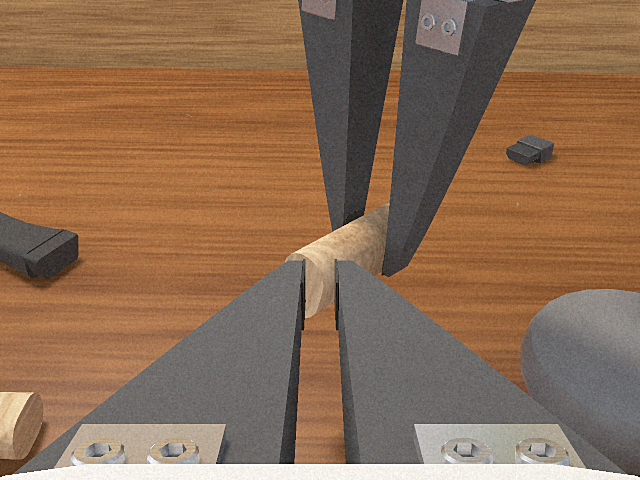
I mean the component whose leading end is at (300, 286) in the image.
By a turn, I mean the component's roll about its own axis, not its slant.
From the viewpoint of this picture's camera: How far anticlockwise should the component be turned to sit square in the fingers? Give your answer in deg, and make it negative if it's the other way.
+12

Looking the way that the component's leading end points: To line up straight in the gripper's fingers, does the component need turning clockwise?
Yes

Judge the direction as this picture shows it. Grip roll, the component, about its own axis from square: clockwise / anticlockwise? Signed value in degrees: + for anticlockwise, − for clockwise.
-12
